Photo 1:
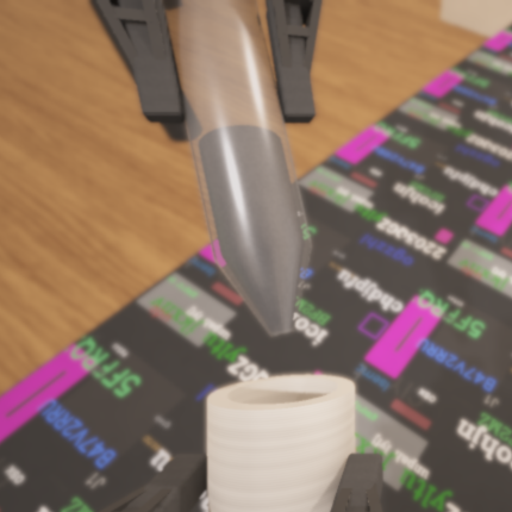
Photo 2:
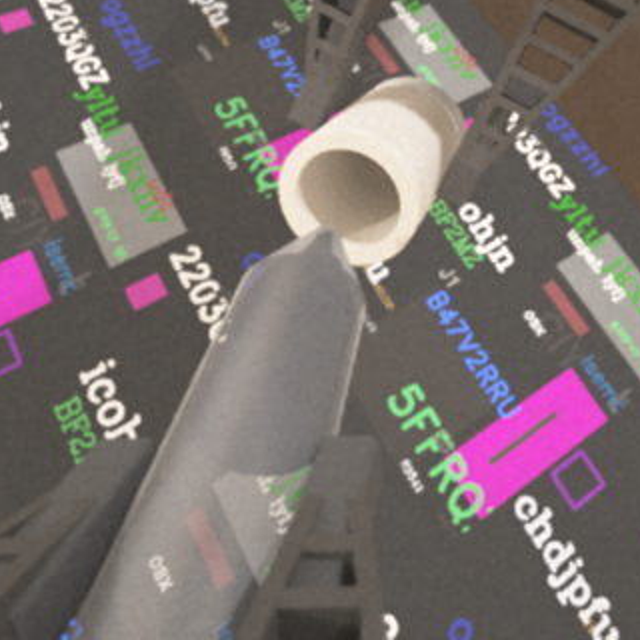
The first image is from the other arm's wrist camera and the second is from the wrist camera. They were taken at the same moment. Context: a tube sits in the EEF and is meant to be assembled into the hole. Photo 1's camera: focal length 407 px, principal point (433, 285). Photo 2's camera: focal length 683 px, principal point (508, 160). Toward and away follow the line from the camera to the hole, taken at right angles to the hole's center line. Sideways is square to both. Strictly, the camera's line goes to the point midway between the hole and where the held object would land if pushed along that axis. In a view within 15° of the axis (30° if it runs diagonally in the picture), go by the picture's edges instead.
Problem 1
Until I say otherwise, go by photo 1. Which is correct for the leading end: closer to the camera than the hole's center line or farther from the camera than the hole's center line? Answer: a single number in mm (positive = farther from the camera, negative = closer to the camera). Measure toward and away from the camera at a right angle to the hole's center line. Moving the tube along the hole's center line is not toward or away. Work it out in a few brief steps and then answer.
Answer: Photo 1: leading end at (282, 333), hole at (285, 389)
Photo 2: leading end at (326, 236), hole at (347, 200)
Let g be the gap along the axis, d the offset away from photo 1's camera, and s the offset to the right in photo 1
s ≈ -0.4 mm
In photo 1 it looks 11.4 mm out along the axis: 0.97 g + 0.23 d = 11.4
In photo 2 it looks 1.6 mm across the axis (right is positive): 0.61 d - 0.79 s = 1.6
Solving: g = 11.3 mm, d = 2.1 mm
Final answer: +2.1
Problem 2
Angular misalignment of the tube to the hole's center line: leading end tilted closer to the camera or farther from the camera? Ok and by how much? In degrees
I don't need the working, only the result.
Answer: 8° closer
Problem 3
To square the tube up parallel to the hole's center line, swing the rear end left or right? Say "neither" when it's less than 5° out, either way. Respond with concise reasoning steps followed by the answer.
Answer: Leading end at (282, 333)
50 mm back along its center line: (233, 109)
If it were straight, that would be at (281, 95)
The difference has a component of 49.5 px left
At about 5.14 px/mm, that's 49.5 / 5.14 = 9.6 mm
Its rear end leans asin(9.6 / 50) = 11° that way, so its leading end points right
Final answer: Right
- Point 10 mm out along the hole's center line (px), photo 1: (284, 340)
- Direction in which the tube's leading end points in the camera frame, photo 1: [0.24, 0.97, -0.07]
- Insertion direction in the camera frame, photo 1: [0.01, 1.00, 0.00]
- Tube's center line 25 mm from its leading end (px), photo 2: (290, 337)
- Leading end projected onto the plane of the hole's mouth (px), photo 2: (349, 210)
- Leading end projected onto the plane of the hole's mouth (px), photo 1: (283, 387)
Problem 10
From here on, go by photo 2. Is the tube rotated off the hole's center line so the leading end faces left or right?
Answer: Left
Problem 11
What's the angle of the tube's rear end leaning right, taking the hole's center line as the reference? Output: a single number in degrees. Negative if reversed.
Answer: +14
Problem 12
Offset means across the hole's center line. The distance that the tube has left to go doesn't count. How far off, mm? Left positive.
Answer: -1.5 mm
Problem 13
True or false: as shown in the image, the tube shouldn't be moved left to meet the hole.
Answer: False
